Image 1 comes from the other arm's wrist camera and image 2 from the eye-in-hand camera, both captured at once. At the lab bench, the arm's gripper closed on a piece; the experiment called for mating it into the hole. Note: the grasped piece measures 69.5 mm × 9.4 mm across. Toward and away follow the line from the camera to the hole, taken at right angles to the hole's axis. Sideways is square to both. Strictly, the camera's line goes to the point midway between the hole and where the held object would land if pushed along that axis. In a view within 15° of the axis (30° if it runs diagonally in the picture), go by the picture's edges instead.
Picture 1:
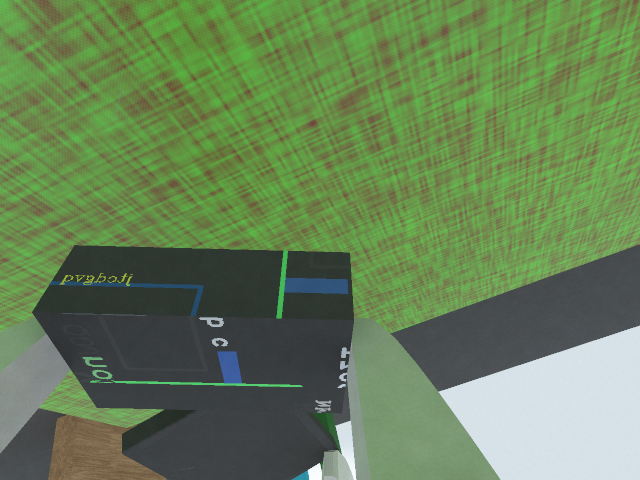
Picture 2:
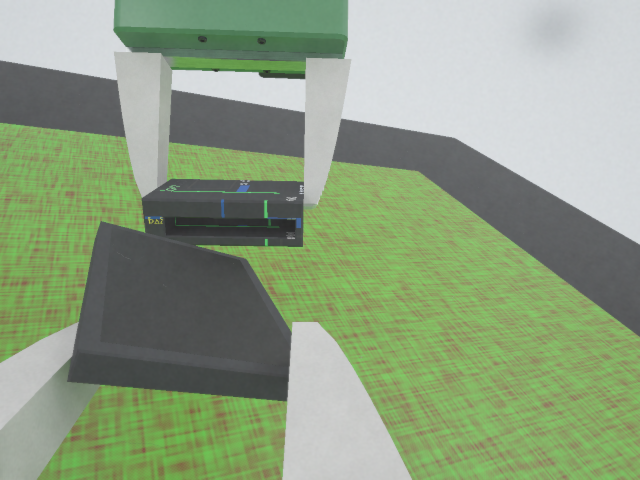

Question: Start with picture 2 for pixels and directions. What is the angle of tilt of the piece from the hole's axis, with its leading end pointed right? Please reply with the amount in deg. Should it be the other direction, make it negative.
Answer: -20.8
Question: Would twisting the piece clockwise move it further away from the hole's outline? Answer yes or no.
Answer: Yes
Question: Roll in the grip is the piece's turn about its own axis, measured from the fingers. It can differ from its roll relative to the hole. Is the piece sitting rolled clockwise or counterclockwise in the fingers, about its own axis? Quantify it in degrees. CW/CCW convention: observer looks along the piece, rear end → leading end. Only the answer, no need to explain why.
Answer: clockwise, 23.2 degrees
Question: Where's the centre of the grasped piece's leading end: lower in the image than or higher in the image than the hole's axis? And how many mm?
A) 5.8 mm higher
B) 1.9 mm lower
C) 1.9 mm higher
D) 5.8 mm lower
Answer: B
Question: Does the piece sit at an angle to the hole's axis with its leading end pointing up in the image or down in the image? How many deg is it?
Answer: up, 2.7 degrees
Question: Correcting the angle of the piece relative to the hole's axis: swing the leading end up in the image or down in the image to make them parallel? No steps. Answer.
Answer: down
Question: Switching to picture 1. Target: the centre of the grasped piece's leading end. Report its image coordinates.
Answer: x=194, y=401
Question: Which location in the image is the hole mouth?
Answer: x=236, y=373
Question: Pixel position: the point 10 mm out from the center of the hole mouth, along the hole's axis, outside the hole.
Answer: x=239, y=386
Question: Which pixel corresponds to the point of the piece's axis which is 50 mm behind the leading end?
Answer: x=246, y=443
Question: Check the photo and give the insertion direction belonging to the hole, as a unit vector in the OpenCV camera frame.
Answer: [0.03, -0.74, -0.67]
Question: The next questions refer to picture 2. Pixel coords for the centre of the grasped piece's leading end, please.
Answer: x=176, y=249
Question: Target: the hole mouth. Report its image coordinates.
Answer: x=230, y=228
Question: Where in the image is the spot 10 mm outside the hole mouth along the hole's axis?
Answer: x=227, y=233
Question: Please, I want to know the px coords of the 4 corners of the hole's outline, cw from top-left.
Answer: x=163, y=217, x=295, y=220, x=295, y=237, x=165, y=235
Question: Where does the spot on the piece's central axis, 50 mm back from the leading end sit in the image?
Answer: x=188, y=297
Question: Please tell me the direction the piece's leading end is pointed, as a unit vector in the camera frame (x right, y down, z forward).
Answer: [-0.38, -0.35, 0.86]
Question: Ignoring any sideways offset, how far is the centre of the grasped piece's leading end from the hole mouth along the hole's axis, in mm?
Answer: 28.1 mm
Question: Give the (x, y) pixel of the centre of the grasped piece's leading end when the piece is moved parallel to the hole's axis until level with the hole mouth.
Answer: x=191, y=231
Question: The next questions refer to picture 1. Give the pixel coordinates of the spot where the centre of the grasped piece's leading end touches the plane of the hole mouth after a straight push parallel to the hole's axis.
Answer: x=181, y=365
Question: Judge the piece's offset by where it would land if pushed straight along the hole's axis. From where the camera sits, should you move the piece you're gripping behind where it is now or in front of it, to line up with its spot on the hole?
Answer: In front
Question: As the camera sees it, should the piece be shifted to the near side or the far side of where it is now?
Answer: the near side
